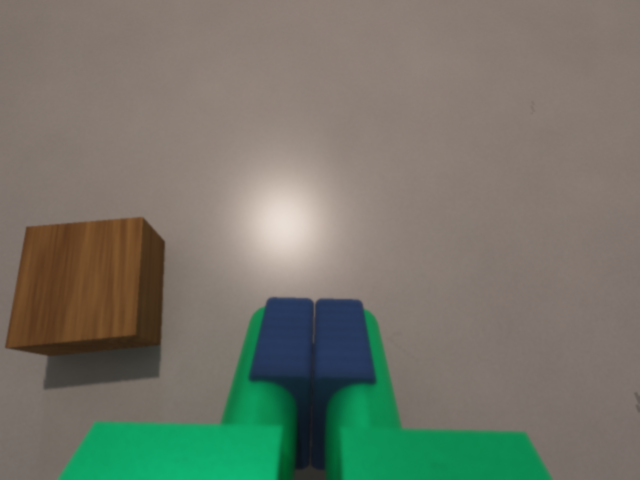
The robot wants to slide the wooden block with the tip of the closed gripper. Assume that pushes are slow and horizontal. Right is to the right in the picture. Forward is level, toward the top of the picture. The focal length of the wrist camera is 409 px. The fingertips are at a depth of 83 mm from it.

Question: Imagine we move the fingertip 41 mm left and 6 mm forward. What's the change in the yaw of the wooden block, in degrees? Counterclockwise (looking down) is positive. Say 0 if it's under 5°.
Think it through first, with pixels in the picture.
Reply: The push goes from (313, 339) to (117, 309).
In the picture, it goes mostly left.
The center of mass is at (95, 287).
The push's line passes below the center of mass.
Pushing left, below the center of mass, turns it clockwise.
Answer: -38

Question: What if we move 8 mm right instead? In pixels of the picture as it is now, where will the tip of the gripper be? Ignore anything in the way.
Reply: (355, 339)

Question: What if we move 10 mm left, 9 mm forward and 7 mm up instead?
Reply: (260, 288)

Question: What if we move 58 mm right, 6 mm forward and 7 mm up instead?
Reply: (613, 304)

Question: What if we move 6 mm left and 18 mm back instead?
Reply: (279, 436)

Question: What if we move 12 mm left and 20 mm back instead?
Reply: (248, 447)
